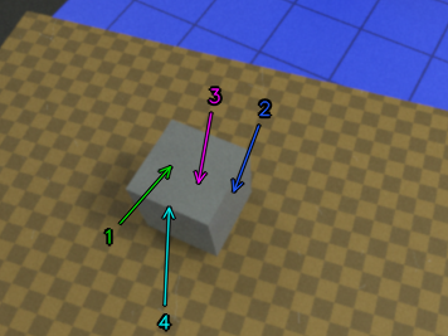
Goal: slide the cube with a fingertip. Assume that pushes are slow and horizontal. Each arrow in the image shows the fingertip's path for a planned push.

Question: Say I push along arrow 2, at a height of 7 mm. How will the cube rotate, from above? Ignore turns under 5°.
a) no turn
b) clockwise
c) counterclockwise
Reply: b
